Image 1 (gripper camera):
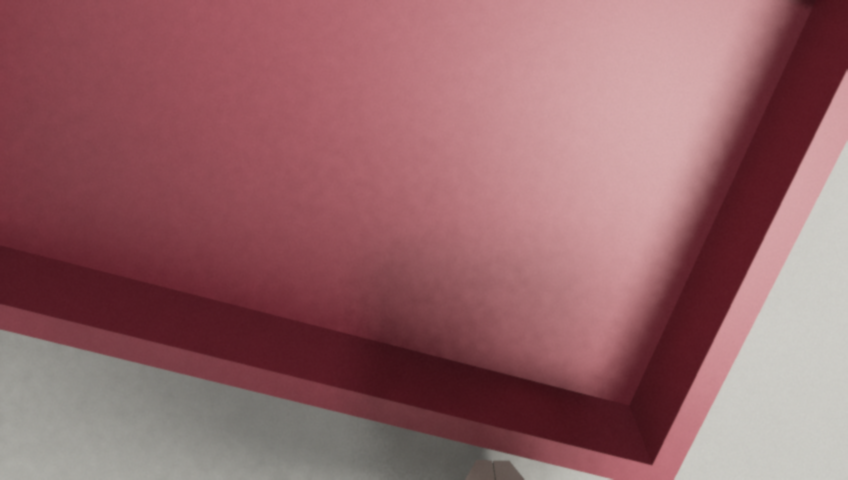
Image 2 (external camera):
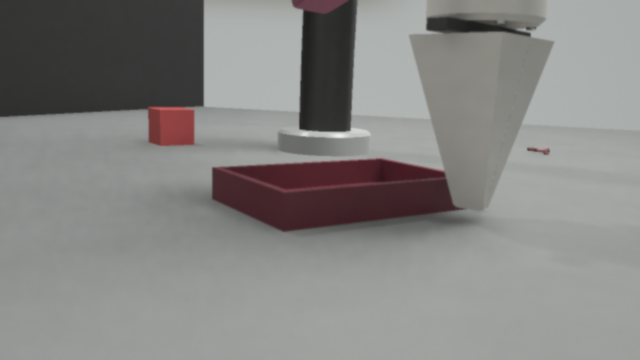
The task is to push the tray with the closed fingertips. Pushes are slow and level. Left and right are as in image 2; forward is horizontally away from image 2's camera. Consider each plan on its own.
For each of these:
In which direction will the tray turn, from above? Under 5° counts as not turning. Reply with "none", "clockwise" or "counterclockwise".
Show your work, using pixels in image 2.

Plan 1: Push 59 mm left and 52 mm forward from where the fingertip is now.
Center of mass: (341, 194)
Path: (470, 208) to (349, 186)
Looking along the push, its line passes 22 mm right of the center of mass.
Pushing on the right turns it counterclockwise.
Answer: counterclockwise

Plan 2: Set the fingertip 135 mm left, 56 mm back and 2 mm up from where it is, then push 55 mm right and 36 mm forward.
Center of mass: (341, 194)
Path: (180, 222) to (313, 208)
Looking along the push, its line passes 32 mm right of the center of mass.
Pushing on the right turns it counterclockwise.
Answer: counterclockwise
